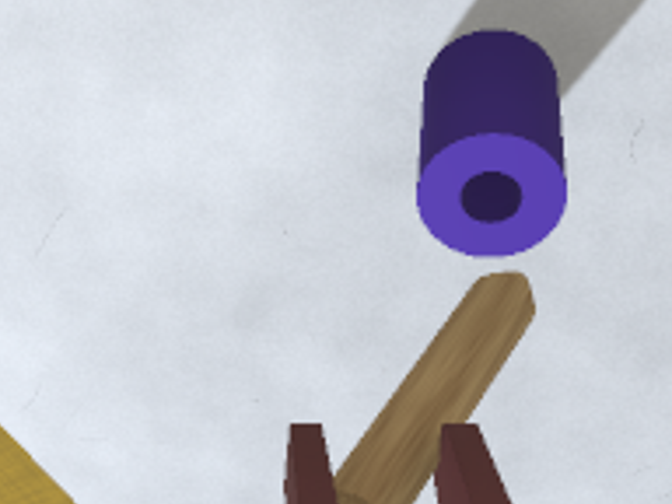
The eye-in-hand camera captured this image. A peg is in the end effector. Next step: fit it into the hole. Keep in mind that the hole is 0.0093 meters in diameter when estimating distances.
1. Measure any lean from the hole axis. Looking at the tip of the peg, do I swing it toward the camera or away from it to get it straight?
Toward
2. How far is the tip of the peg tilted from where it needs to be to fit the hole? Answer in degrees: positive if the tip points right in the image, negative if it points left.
+20.2°
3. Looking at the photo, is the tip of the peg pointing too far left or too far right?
It's pointing too far right.
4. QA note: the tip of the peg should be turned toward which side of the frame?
Left
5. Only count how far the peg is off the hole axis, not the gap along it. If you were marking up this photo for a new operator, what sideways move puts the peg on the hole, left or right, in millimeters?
Left, 3.2 mm
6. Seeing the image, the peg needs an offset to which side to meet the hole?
The left
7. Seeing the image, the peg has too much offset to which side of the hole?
The right
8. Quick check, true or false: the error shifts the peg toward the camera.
True
